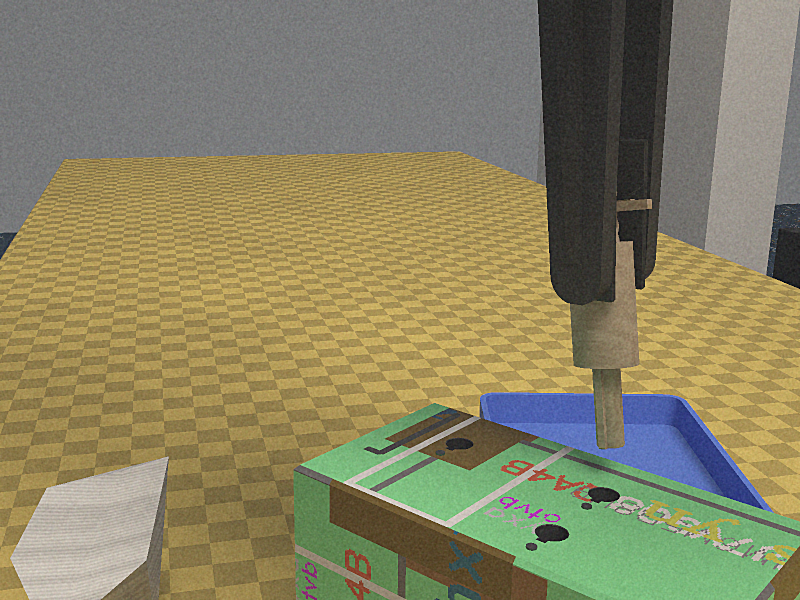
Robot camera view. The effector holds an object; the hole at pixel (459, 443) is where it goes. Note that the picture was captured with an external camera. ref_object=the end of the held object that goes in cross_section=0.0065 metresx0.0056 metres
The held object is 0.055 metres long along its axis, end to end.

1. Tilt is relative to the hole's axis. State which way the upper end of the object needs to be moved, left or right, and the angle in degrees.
Right, 7 degrees
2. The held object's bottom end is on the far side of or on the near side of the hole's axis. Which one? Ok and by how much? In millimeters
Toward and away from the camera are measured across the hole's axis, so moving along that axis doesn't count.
near side, 8.4 mm
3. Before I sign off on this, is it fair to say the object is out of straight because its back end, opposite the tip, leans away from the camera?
Yes
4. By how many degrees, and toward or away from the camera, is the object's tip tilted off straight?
11 degrees, toward the camera.
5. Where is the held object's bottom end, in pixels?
(610,445)
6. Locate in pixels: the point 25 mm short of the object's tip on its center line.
(603,322)
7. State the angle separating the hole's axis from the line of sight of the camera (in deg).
65°
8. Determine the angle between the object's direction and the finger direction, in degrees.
9°
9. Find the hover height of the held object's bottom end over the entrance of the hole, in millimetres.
6.1 mm
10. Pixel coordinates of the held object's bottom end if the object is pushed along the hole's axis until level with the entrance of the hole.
(608,473)
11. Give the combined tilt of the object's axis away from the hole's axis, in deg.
13°
